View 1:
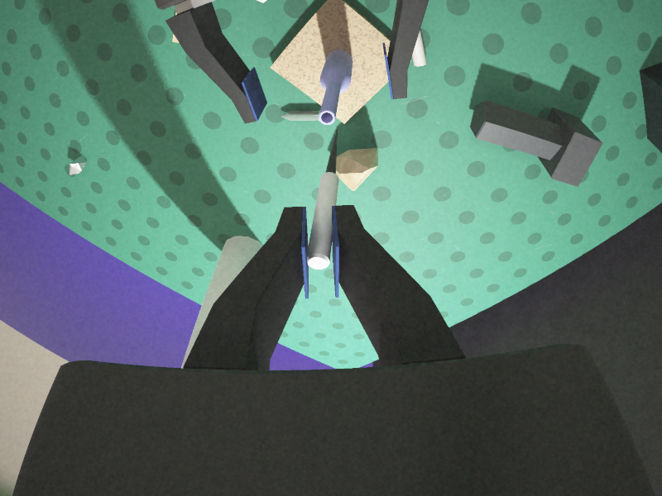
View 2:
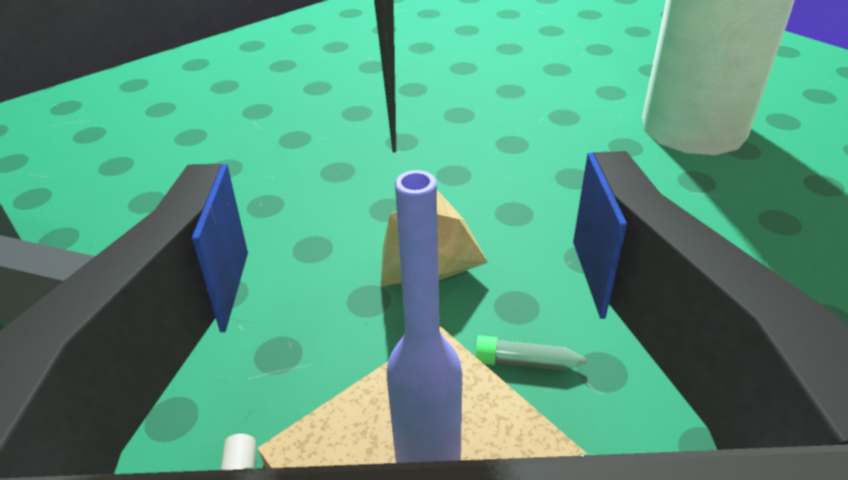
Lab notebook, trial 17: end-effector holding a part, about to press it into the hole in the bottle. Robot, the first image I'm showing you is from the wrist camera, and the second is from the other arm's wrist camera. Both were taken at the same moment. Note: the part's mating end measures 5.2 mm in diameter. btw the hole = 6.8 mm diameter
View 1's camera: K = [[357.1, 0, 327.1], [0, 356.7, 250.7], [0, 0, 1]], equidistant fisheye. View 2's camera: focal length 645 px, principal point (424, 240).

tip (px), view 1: (337, 130)
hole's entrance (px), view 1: (326, 117)
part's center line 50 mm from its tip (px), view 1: (329, 178)
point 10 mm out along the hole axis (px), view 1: (325, 125)
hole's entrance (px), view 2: (415, 181)
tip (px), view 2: (394, 151)
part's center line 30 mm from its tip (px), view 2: (385, 27)
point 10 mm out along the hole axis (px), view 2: (413, 144)
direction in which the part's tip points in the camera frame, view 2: [0.03, 0.76, 0.65]
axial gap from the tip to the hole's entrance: 3.8 mm
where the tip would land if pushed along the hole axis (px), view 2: (395, 164)
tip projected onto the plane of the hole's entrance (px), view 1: (337, 127)
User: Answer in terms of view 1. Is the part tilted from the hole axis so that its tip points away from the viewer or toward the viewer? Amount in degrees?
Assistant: 0 degrees
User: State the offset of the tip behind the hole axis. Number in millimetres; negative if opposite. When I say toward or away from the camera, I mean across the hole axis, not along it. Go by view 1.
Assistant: 5.0
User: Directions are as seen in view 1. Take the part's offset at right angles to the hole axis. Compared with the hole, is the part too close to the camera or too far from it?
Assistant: Too far
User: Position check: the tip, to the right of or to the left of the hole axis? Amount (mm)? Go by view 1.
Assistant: right, 6.9 mm
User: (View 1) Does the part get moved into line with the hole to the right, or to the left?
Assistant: left
